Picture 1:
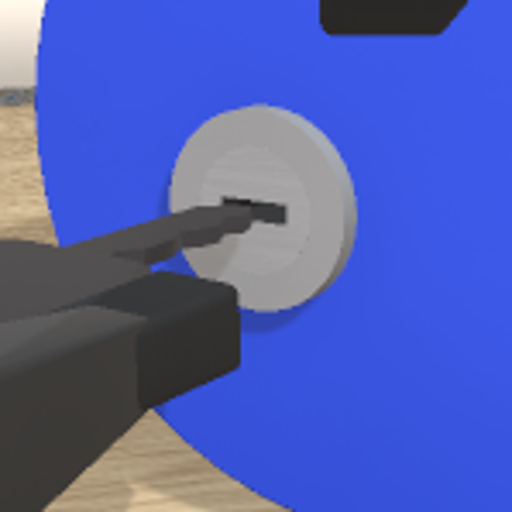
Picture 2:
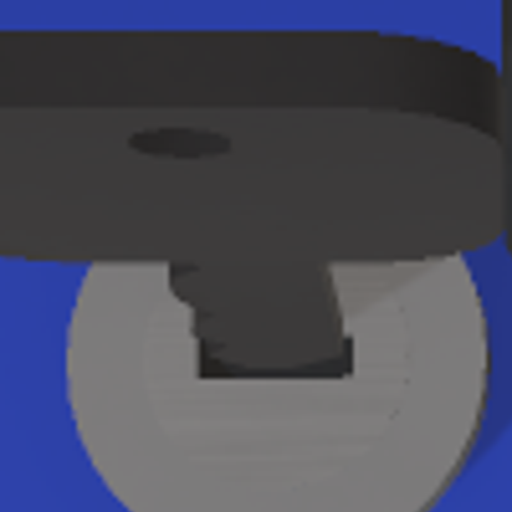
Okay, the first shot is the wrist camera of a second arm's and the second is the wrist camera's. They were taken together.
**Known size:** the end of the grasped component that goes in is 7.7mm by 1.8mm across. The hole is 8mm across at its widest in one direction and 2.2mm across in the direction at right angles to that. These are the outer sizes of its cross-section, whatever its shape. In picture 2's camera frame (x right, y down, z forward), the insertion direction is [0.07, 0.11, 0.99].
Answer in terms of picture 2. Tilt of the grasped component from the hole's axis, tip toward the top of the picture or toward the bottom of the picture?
Down
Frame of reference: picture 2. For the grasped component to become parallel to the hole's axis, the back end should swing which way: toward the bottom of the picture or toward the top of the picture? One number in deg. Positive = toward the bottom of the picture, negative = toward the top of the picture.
1.6
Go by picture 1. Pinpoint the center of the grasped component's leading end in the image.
[242, 214]
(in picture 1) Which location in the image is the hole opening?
[254, 210]
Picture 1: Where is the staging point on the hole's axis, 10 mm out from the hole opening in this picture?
[200, 228]
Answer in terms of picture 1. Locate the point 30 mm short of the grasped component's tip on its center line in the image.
[45, 277]
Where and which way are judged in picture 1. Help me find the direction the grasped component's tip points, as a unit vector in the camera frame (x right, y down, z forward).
[0.68, -0.19, 0.71]
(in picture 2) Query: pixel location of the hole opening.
[275, 357]
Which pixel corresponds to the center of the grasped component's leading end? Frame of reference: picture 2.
[269, 349]
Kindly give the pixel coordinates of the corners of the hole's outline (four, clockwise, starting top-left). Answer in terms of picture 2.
[197, 337], [353, 334], [353, 377], [197, 379]
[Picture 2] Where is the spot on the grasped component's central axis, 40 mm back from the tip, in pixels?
[191, 133]
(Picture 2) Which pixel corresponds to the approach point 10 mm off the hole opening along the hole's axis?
[244, 320]
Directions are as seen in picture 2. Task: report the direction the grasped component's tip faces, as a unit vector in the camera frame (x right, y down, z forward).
[0.00, 0.14, 0.99]
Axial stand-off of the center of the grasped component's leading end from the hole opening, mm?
2.1 mm
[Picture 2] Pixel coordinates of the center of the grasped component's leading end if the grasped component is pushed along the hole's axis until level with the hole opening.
[275, 357]
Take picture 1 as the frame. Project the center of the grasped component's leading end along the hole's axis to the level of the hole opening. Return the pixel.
[253, 210]
